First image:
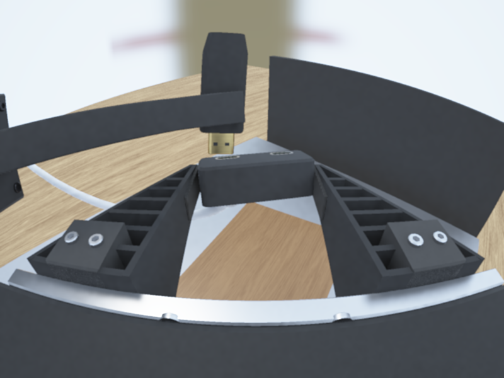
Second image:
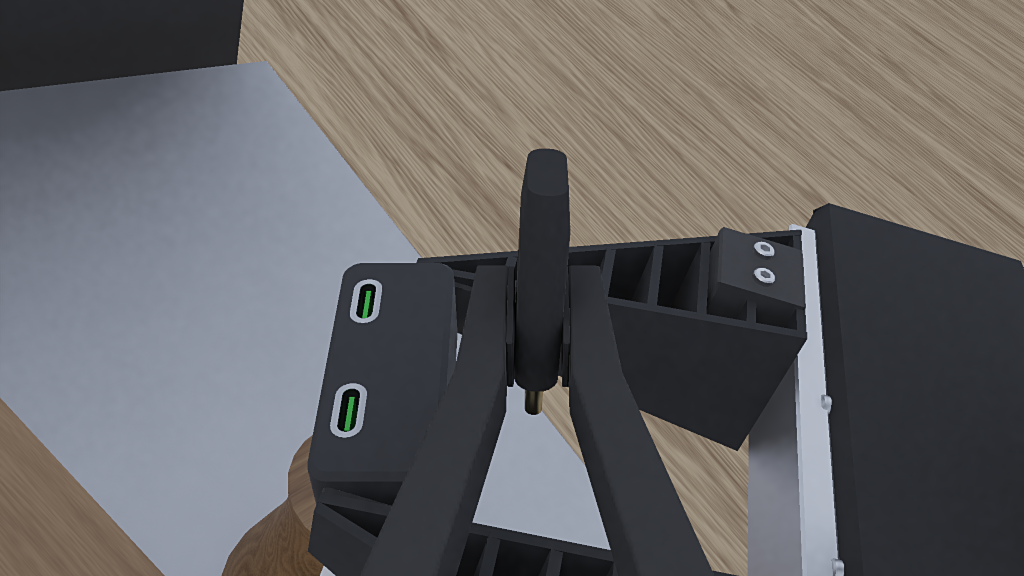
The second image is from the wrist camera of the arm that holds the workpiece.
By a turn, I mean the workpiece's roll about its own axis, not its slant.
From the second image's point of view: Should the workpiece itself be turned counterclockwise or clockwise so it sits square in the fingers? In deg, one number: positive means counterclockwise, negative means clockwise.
-1
